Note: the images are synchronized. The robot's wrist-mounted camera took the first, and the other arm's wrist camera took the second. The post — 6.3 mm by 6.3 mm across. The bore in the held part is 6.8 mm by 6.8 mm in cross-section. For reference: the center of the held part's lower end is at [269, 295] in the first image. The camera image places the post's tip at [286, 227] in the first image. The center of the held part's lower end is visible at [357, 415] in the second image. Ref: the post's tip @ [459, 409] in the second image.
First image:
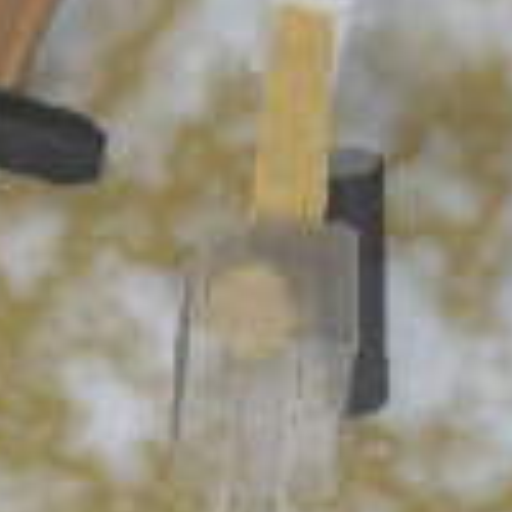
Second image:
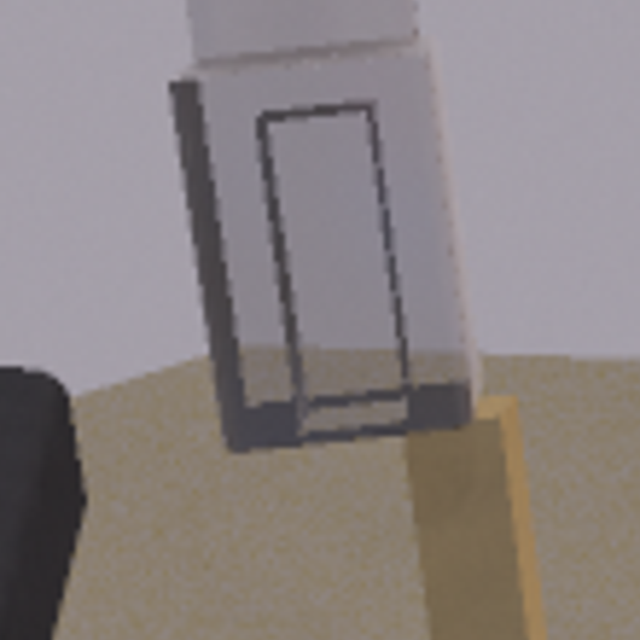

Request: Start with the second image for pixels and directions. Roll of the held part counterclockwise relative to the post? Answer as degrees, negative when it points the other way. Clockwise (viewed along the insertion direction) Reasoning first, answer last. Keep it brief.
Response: Across its leading end, its midline runs from [236, 428] to [478, 401]
Matched to the post, that would run from [239, 424] to [476, 405]
So it's rolled about 8° counterclockwise
So: 8

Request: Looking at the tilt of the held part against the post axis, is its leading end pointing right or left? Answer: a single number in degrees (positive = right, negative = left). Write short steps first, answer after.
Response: Leading end at [357, 415]
20 mm back along its center line: [313, 100]
If it were straight, that would be at [313, 100]
The difference has a component of 0.0 px left
At about 16.35 px/mm, that's 0.0 / 16.35 = 0.0 mm
Its tail end leans asin(0.0 / 20) = 0° that way
So: 0

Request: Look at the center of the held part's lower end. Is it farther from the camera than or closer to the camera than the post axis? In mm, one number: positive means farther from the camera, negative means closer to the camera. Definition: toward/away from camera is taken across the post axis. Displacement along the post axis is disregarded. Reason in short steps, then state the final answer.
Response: The second image: leading end at [357, 415], post at [459, 409]
The first image: leading end at [269, 295], post at [286, 227]
Let g be the gap along the axis, d the offset away from the second image's camera, and s the offset to the right in the second image
s ≈ -6.4 mm
In the second image it looks 0.4 mm out along the axis: 0.98 g + 0.21 d = 0.4
In the first image it looks -1.1 mm across the axis (right is positive): -1.0 d - 0.06 s = -1.1
Solving: g = 0.1 mm, d = 1.5 mm
So: 1.5

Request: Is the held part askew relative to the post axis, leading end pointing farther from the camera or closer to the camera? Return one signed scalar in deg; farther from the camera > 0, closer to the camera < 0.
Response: 0
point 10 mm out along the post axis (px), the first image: [282, 278]
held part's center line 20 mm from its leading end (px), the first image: [260, 403]
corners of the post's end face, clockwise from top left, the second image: [420, 402], [516, 394], [500, 417], [401, 425]
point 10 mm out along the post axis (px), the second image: [439, 253]
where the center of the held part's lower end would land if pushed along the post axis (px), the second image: [358, 417]
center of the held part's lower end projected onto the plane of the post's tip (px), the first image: [269, 294]
